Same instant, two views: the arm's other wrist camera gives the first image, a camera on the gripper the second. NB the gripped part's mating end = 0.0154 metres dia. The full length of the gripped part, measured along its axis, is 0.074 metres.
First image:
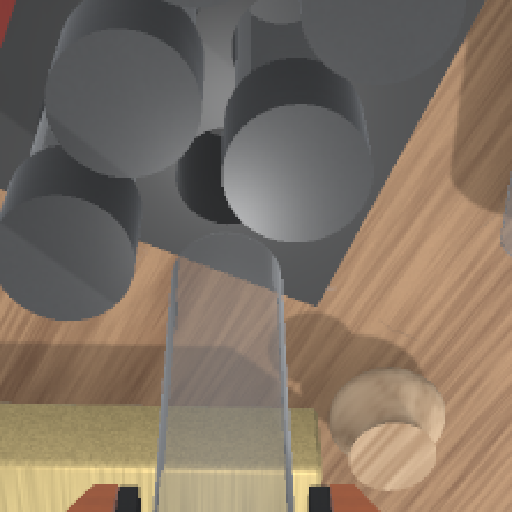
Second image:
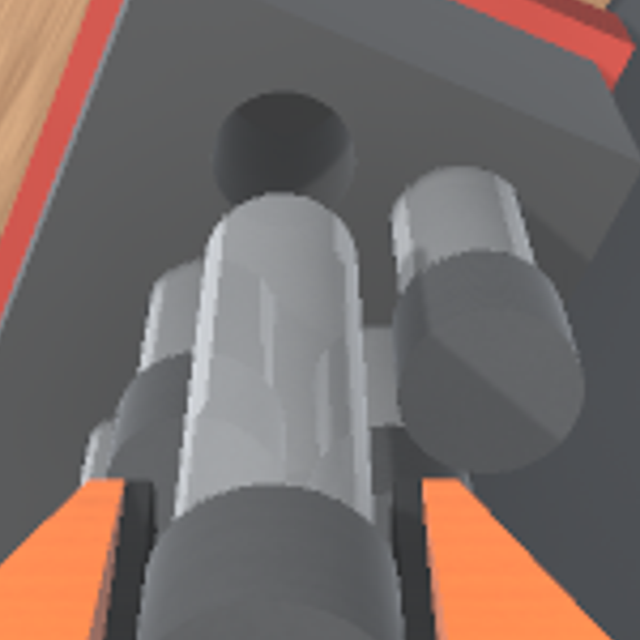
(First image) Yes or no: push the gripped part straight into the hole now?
Yes. It's lined up and straight, so push it straight in.

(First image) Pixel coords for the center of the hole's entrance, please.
[228, 177]

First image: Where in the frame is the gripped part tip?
[226, 277]

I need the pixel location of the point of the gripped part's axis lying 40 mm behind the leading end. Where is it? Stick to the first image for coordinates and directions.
[224, 458]

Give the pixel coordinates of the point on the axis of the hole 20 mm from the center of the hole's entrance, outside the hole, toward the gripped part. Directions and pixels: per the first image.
[227, 239]

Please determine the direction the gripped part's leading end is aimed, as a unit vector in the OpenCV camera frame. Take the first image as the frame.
[0.00, -0.63, 0.78]

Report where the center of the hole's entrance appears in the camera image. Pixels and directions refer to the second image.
[283, 160]

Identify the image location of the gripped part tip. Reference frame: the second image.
[281, 260]

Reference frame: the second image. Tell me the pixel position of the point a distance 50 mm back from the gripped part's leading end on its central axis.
[273, 522]

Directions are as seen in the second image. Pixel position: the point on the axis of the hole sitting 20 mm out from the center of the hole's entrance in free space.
[282, 226]

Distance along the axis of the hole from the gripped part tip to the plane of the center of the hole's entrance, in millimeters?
29.9 mm

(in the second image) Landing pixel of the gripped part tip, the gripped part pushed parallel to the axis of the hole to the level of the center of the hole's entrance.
[283, 158]

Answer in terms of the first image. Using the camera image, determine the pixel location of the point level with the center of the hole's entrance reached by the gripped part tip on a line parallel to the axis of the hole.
[228, 179]
